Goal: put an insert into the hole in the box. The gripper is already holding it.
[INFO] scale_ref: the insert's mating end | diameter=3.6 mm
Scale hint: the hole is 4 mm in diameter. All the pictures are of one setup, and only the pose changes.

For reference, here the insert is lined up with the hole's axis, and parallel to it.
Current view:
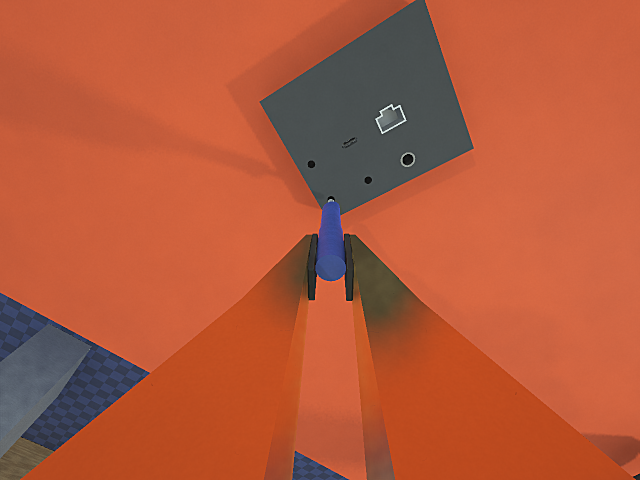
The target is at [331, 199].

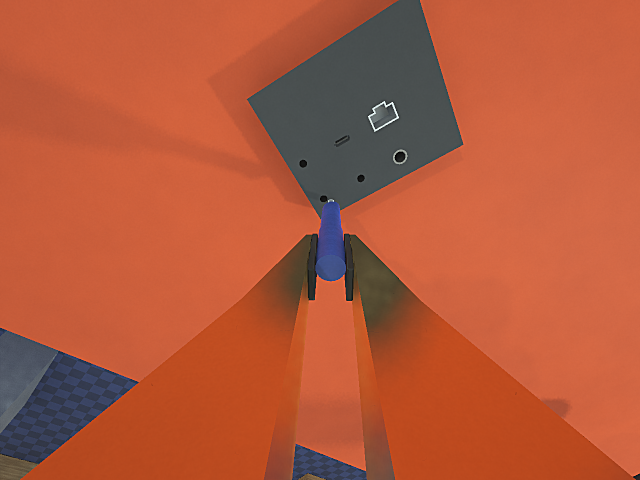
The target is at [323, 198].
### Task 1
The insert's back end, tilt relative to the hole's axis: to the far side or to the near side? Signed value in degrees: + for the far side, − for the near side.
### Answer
-4

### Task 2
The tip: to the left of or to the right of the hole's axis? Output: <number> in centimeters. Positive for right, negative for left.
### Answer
0.35

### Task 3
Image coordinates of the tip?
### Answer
[331, 202]

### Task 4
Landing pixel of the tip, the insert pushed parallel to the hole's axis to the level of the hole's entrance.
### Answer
[330, 200]

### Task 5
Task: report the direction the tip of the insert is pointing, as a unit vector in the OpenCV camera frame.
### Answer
[0.04, -0.43, 0.90]

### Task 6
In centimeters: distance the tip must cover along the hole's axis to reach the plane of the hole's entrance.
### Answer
0.20 cm

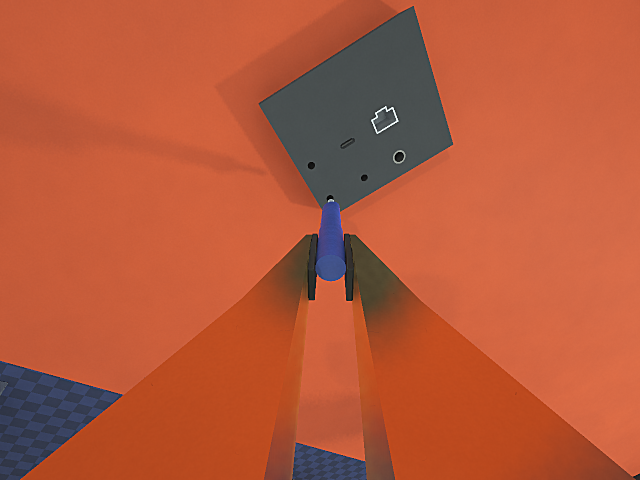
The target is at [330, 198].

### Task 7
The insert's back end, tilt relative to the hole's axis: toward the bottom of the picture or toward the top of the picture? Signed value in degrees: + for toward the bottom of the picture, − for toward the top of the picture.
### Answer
-2

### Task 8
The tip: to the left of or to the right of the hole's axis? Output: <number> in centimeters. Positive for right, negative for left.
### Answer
-0.19

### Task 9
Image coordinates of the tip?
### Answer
[331, 202]

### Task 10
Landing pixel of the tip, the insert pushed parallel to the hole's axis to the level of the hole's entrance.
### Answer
[327, 196]

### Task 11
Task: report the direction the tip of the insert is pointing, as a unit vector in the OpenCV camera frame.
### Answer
[0.04, -0.43, 0.90]

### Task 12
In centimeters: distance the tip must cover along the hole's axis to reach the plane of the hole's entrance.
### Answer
1.03 cm

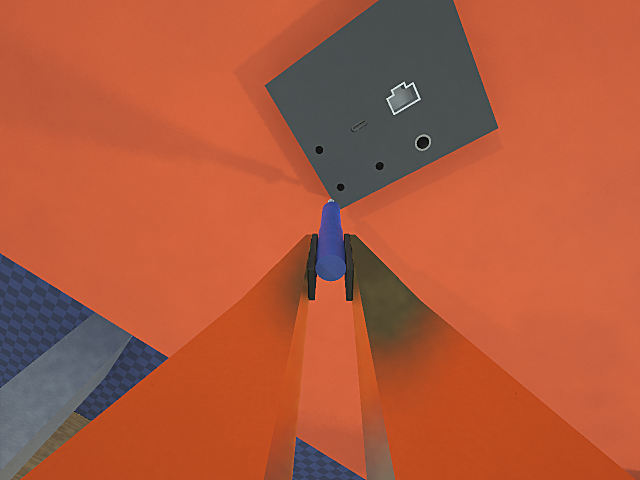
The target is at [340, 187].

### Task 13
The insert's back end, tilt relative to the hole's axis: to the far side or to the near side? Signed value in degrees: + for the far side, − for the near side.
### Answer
-2

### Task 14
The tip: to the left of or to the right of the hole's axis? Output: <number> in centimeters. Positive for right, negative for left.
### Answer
-0.26

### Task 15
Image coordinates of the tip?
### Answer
[331, 202]

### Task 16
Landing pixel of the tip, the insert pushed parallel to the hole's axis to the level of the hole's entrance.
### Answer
[331, 201]

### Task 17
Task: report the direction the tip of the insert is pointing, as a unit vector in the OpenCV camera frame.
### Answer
[0.04, -0.43, 0.90]

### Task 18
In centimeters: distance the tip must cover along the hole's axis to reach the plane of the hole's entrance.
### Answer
0.03 cm

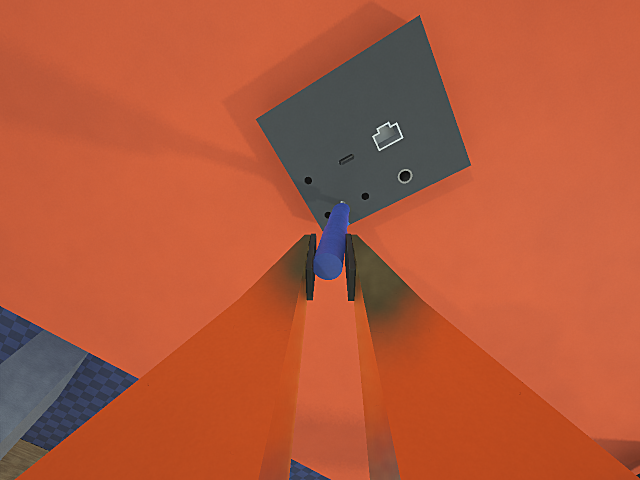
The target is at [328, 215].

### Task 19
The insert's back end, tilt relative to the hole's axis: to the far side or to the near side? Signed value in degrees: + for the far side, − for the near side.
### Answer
-1

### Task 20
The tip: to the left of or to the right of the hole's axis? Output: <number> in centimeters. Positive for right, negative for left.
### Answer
0.82

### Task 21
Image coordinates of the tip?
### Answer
[342, 204]

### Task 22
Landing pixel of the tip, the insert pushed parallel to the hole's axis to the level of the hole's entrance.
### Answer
[342, 203]

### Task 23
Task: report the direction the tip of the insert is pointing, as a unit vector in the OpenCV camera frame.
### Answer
[0.14, -0.40, 0.90]

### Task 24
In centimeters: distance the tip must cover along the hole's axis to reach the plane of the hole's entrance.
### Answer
0.03 cm

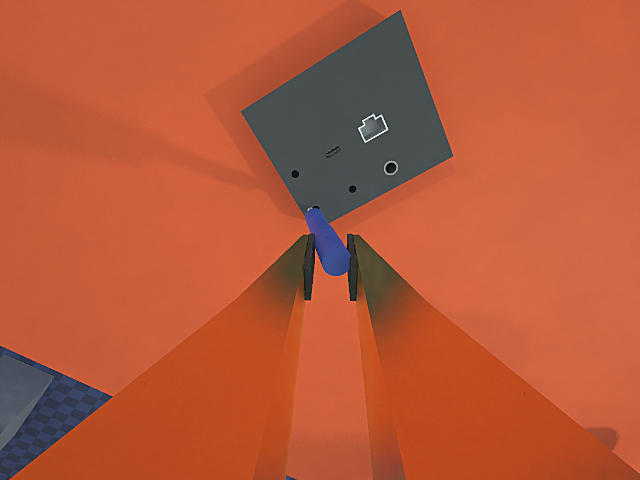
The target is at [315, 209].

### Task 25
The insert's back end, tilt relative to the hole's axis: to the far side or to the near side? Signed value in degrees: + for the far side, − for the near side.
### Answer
-3

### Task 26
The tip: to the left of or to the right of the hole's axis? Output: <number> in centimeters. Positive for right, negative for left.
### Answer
-0.30

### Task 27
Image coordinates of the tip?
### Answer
[310, 210]

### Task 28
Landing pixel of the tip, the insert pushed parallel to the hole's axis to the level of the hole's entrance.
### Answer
[310, 210]

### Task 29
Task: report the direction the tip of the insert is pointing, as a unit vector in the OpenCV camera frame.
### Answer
[-0.15, -0.33, 0.93]

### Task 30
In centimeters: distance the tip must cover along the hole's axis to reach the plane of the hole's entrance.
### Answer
0.04 cm

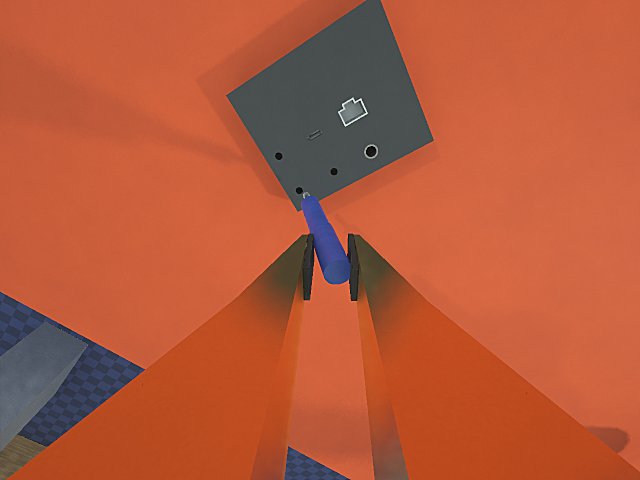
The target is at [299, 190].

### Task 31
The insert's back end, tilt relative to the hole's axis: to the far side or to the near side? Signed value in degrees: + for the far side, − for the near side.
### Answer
1

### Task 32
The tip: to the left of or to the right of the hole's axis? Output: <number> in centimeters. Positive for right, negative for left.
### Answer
0.44

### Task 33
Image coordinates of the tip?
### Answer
[306, 195]

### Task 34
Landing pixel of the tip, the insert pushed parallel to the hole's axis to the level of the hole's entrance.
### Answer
[307, 188]

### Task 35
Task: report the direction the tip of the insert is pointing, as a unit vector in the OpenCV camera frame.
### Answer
[-0.19, -0.49, 0.85]

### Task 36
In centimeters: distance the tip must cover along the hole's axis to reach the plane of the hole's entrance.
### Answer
1.34 cm

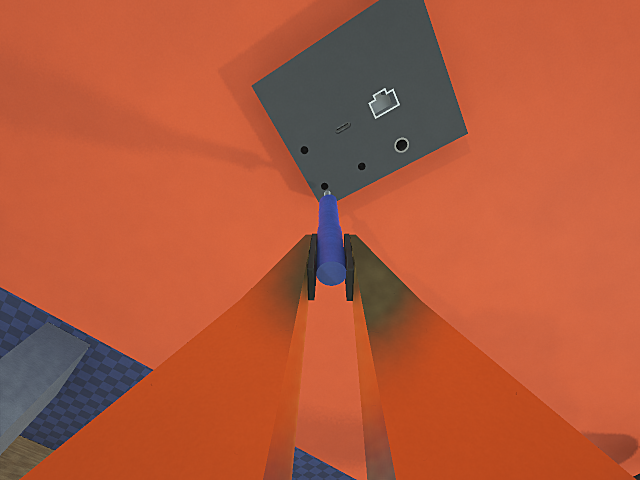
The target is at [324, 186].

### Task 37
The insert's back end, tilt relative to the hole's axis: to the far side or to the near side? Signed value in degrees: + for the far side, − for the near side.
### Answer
6

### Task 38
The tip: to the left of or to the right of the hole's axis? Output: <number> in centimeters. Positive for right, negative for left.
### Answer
0.18

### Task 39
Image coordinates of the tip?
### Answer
[327, 193]

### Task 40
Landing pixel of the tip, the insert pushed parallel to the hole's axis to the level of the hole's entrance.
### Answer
[327, 190]

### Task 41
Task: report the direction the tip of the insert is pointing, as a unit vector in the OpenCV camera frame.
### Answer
[0.00, -0.51, 0.86]

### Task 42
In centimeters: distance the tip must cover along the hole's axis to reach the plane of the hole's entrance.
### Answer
Unclear from nearly end-on: probably 0.00 to 1.30 cm. A look from the side would settle it.
